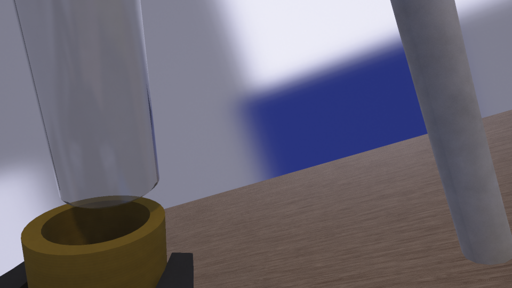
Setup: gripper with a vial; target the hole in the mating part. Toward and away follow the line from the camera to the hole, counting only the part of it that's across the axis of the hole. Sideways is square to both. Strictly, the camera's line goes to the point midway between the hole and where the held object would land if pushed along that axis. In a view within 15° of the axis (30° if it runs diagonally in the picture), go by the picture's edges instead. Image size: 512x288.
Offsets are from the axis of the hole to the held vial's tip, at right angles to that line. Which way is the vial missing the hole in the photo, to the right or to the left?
It's missing it to the right.
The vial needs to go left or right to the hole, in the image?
Left
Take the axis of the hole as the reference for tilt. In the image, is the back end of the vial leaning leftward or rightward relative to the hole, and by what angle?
Leftward, 4°
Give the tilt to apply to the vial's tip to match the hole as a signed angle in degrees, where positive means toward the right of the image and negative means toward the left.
-4°
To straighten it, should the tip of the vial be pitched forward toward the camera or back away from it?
The tip should be pitched forward toward the camera.
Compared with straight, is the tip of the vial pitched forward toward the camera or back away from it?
The tip is pitched back away from the camera.
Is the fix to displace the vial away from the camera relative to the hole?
No
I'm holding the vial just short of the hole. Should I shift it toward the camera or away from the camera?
I should shift it toward the camera.
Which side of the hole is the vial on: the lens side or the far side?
the far side
